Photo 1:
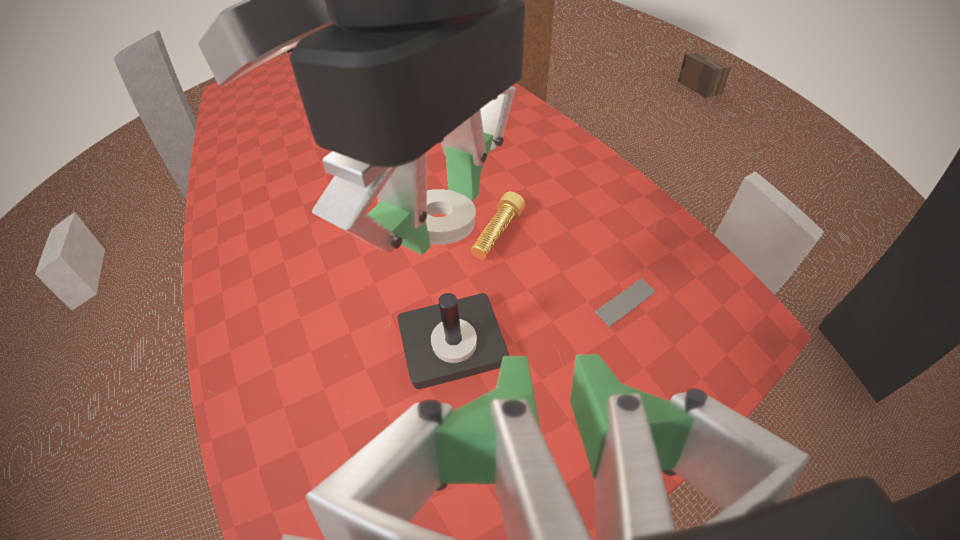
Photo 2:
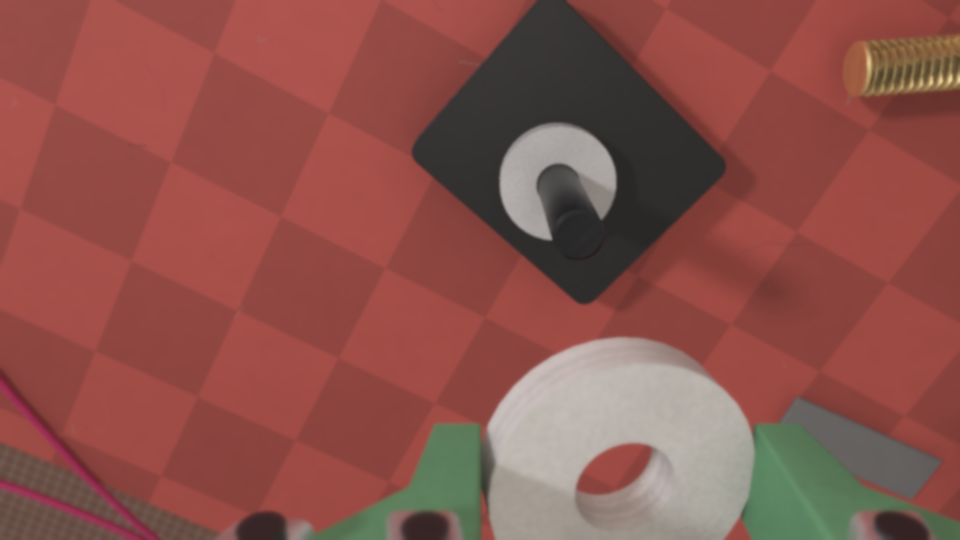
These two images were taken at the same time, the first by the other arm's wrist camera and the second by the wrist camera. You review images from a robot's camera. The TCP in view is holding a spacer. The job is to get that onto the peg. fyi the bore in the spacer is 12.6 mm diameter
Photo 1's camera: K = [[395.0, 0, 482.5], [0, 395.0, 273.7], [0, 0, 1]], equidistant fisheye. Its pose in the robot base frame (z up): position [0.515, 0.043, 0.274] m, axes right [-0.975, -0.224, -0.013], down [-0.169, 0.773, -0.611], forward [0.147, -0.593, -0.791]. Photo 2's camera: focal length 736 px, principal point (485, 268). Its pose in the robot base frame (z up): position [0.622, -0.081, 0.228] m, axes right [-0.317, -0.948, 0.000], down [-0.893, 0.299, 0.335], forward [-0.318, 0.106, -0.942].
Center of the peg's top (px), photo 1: (447, 299)
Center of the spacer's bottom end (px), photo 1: (438, 221)
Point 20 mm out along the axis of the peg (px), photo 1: (444, 280)
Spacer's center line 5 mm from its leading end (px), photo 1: (438, 213)
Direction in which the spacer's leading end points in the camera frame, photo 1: [-0.07, 0.71, 0.70]
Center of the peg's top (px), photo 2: (578, 236)
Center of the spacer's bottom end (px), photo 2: (606, 454)
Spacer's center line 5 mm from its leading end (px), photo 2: (619, 477)
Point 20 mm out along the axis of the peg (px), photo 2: (591, 265)
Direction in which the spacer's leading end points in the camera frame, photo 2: [-0.17, -0.33, 0.93]
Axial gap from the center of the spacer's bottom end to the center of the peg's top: 75.8 mm
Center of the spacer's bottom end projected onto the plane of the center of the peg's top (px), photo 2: (554, 262)
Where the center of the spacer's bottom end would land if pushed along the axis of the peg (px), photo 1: (451, 310)
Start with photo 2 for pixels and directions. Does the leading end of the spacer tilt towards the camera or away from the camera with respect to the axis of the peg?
Towards
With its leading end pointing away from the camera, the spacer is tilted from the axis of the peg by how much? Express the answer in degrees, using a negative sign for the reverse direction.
-3
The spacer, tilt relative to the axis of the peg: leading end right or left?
Left
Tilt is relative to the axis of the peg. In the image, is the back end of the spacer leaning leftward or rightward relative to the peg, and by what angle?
Rightward, 9°
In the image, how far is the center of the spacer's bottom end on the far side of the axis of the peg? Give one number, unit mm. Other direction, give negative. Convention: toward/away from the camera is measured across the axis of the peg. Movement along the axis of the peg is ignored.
4.1
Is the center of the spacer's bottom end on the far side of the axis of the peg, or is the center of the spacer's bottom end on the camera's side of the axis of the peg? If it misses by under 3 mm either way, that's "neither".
Far side
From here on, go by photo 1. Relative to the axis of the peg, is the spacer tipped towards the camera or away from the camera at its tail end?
Away
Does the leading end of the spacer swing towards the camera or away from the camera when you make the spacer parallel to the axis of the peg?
Away
